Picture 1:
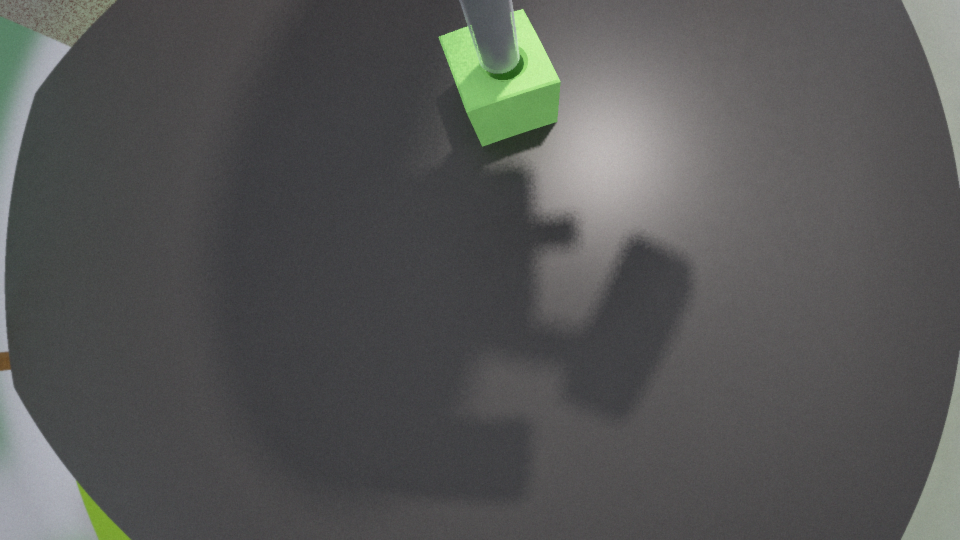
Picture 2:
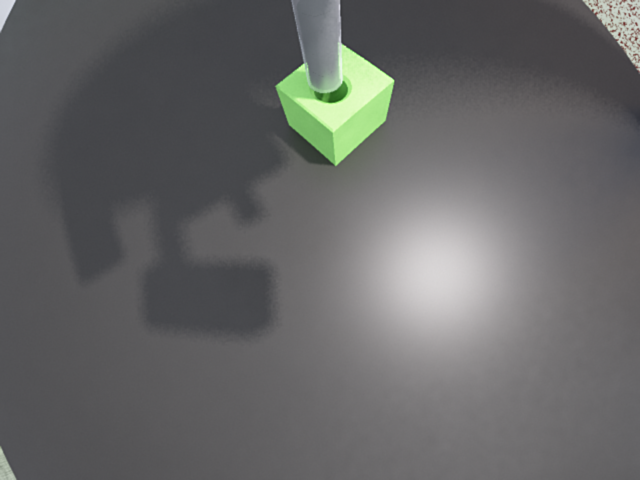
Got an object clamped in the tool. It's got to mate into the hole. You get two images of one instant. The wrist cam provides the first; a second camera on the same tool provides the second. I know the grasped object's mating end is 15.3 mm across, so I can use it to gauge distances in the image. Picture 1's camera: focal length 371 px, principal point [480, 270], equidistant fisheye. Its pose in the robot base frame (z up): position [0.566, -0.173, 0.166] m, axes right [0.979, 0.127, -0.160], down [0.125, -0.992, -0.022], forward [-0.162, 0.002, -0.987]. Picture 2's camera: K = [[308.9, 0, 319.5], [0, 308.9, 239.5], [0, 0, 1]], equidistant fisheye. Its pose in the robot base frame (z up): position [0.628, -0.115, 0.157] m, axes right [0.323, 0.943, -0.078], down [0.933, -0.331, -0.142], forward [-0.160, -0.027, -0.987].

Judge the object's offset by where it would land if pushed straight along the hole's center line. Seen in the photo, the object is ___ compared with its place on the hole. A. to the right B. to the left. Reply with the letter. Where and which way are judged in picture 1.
B

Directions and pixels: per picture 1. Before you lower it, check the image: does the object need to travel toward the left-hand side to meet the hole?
No

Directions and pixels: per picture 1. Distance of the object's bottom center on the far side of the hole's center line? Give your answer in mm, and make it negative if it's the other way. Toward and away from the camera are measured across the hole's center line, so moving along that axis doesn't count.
-1.8
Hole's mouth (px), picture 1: [503, 61]
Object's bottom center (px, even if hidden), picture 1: [499, 58]
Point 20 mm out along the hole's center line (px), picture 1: [497, 31]
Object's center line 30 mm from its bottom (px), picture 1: [488, 8]
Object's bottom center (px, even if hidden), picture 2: [325, 80]
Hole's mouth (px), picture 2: [330, 87]
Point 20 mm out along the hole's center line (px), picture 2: [328, 59]
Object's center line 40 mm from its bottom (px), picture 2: [317, 13]
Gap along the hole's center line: 5.2 mm
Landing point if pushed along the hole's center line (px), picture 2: [325, 87]
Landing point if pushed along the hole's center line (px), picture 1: [500, 65]
